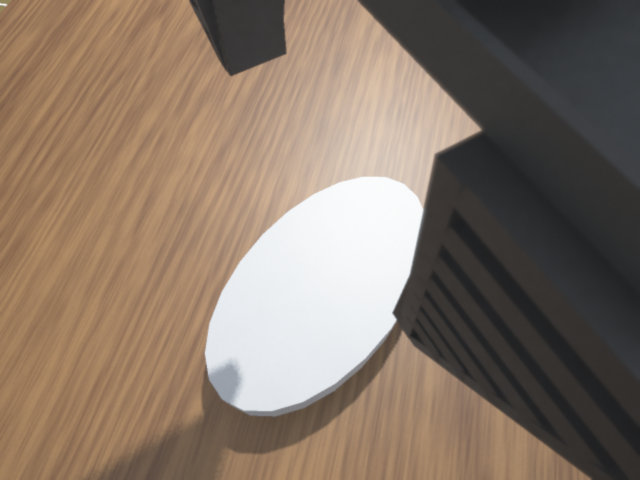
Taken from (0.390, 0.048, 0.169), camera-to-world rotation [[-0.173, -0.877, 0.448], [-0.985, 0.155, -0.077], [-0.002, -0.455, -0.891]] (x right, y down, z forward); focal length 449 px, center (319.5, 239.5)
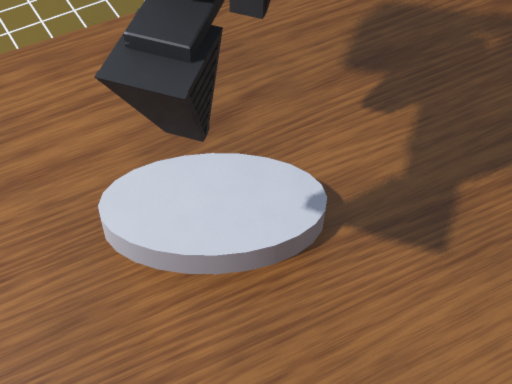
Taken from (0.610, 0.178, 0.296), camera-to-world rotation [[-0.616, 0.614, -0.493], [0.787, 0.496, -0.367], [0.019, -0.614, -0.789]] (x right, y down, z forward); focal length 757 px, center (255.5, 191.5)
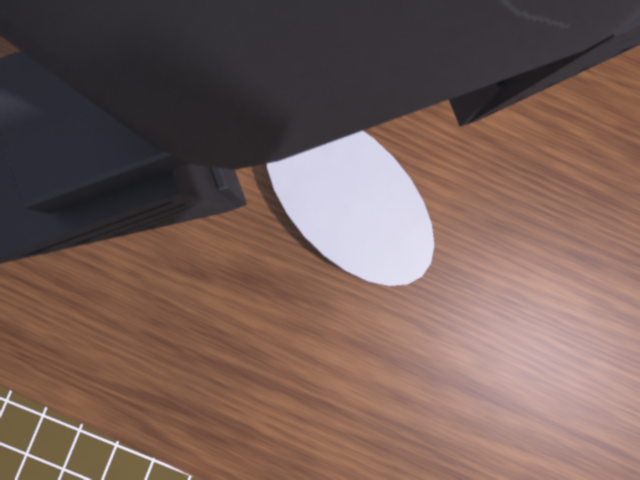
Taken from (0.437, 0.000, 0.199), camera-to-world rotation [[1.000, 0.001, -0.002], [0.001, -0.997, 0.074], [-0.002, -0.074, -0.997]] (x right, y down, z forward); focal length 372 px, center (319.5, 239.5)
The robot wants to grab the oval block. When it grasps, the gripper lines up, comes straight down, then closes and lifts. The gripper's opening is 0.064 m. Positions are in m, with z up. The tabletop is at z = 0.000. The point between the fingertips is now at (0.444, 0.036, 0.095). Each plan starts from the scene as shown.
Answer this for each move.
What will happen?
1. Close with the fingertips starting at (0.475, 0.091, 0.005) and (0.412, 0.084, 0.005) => A finger catches its edge, and pushes it aside.
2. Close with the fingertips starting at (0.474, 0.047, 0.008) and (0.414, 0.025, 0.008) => A finger hits the oval block on the way in.
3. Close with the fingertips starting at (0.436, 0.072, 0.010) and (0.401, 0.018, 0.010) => A finger hits the oval block on the way in.
